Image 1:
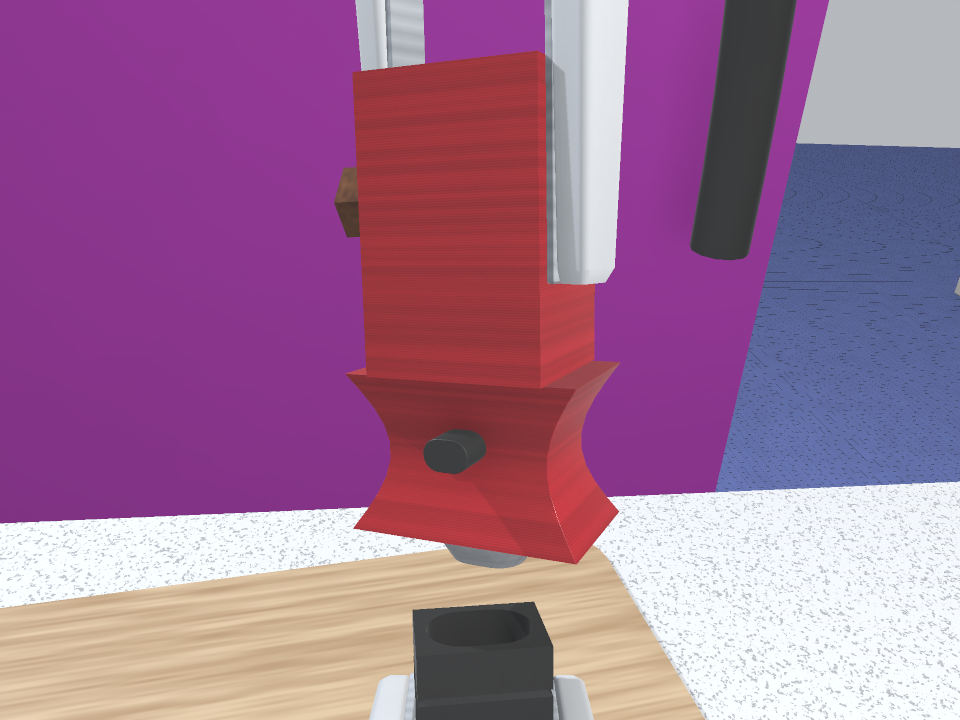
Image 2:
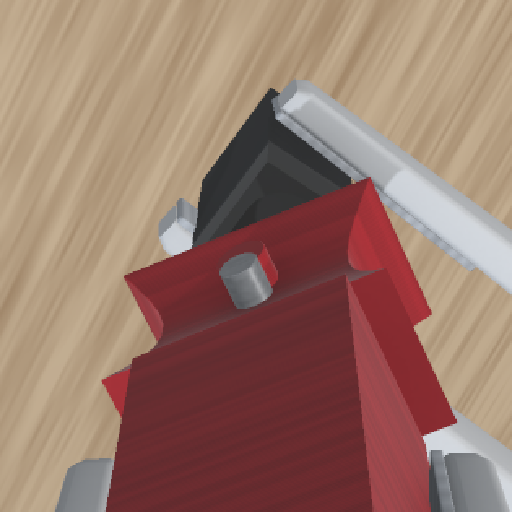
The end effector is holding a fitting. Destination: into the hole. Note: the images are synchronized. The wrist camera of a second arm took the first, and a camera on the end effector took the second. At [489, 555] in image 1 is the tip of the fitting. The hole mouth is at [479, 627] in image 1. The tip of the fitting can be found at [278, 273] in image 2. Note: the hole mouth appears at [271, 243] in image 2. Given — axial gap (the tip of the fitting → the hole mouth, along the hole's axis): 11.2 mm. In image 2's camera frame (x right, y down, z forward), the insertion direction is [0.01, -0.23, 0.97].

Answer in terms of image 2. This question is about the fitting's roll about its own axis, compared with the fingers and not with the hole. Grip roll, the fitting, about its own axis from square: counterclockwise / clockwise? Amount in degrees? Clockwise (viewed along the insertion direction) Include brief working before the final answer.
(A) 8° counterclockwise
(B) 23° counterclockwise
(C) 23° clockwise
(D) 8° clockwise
Across its tip, its midline runs from [240, 288] to [316, 258]
Square in the fingers, that would run from [236, 273] to [319, 272]
So it's rolled about 23° counterclockwise
Answer: B

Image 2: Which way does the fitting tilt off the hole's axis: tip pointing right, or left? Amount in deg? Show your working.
Tip at [278, 273]
30 mm back along its center line: [280, 409]
If it were straight, that would be at [275, 403]
The difference has a component of 4.8 px right
At about 9.09 px/mm, that's 4.8 / 9.09 = 0.5 mm
Its back end leans asin(0.5 / 30) = 1° that way, so its tip points left
Answer: Left, 1°

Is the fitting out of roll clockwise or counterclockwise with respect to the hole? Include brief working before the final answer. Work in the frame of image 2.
Across its tip, its midline runs from [240, 288] to [316, 258]
Matched to the hole, that would run from [254, 303] to [302, 242]
So it's rolled about 32° clockwise
Answer: Clockwise

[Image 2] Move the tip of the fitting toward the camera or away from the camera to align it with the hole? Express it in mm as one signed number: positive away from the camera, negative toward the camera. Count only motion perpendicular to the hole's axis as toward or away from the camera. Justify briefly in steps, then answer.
Image 2: tip at [278, 273], hole at [271, 243]
Image 1: tip at [489, 555], hole at [479, 627]
Let g be the gap along the axis, d the offset away from image 2's camera, and s the offset to the right in image 2
s ≈ 1.0 mm
In image 2 it looks 3.8 mm out along the axis: 0.44 g + 0.9 d - 0.01 s = 3.8
In image 1 it looks 10.1 mm out along the axis: 0.9 g - 0.28 d - 0.34 s = 10.1
Solving: g = 11.2 mm, d = -1.2 mm
Answer: +1.2

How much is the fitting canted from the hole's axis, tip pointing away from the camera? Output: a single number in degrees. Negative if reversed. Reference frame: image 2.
-1

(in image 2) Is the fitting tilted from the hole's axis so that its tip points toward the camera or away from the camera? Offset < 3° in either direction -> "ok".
ok

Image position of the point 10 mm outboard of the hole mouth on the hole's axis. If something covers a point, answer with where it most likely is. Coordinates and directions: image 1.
[478, 564]

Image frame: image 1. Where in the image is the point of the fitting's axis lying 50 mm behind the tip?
[482, 216]

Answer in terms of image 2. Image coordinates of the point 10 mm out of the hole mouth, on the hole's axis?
[270, 277]

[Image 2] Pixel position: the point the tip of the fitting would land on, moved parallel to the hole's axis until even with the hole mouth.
[278, 235]

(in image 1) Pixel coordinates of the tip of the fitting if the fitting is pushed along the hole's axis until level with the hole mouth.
[490, 626]
